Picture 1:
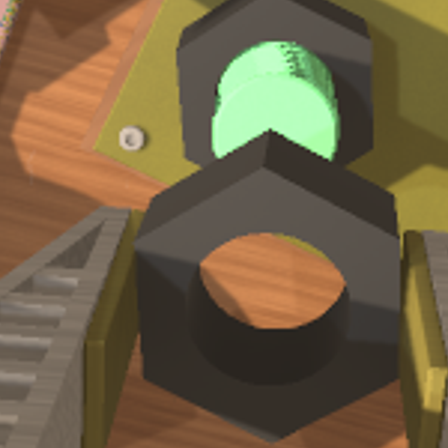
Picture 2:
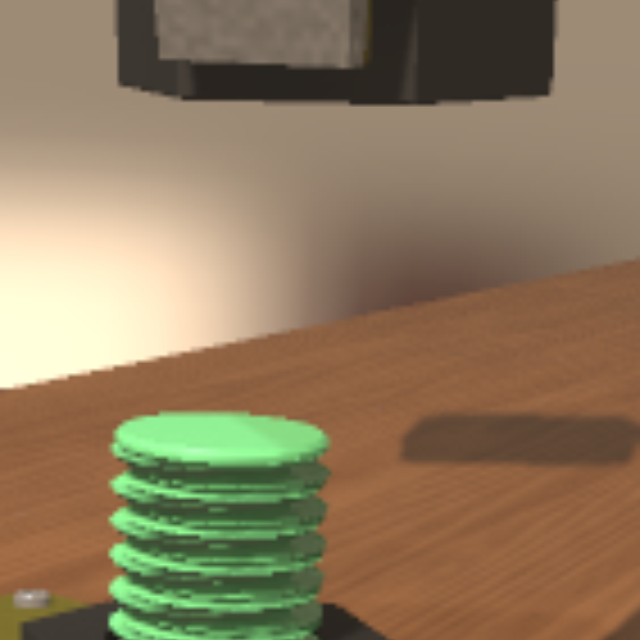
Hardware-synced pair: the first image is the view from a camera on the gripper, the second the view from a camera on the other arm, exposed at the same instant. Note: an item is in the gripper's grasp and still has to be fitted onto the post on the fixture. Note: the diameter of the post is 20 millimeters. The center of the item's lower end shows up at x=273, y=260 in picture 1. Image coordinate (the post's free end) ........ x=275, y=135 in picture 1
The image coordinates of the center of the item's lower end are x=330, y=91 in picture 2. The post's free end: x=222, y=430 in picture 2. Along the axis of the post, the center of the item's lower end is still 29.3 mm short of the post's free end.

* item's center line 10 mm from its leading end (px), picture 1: x=270, y=289
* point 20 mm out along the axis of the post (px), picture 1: x=275, y=178
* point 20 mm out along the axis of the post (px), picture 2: x=230, y=199
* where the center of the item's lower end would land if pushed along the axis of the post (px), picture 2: x=313, y=438
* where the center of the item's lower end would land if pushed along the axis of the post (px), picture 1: x=274, y=187
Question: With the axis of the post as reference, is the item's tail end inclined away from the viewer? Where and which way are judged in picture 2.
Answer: no
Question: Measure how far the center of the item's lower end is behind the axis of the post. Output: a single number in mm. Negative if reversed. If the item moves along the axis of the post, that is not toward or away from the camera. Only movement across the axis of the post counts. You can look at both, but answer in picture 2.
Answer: -2
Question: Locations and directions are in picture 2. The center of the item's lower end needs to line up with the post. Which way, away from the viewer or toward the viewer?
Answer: away
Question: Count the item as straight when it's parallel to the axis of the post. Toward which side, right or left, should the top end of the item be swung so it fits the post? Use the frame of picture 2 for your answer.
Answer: right
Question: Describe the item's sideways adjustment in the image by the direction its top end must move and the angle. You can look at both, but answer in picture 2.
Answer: Right, 2°
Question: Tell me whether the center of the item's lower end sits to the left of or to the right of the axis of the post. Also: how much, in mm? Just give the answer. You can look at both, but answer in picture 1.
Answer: 0 mm
